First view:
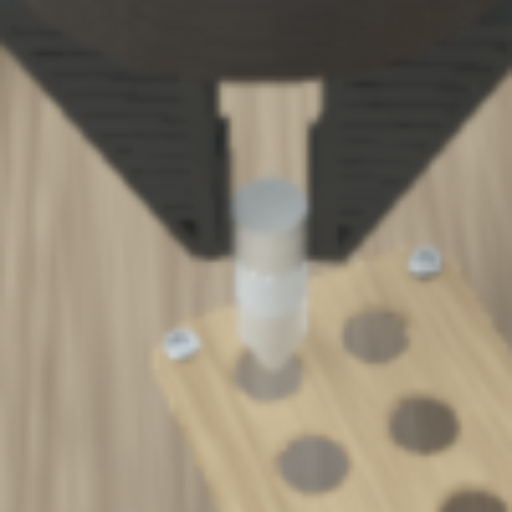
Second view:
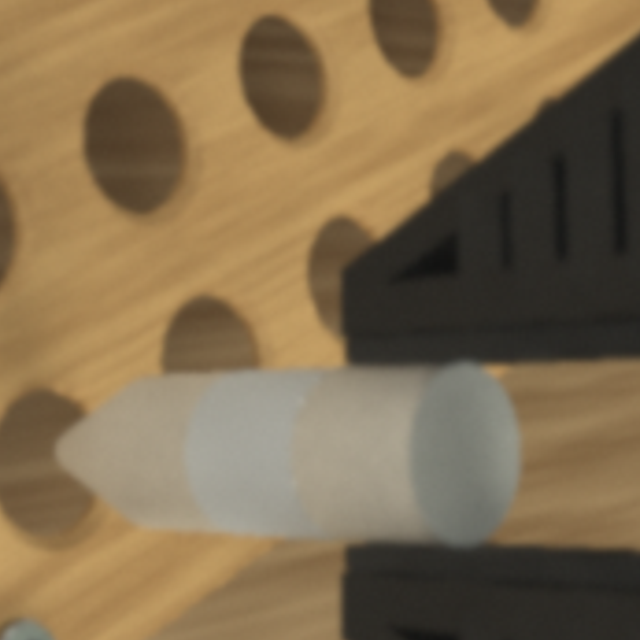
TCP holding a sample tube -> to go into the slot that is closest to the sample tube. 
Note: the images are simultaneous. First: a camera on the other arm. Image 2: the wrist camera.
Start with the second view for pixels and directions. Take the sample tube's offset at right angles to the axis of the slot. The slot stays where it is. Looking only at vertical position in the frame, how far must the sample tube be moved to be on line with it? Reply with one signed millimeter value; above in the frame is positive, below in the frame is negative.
-0.9 mm
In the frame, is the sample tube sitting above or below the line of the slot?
Above
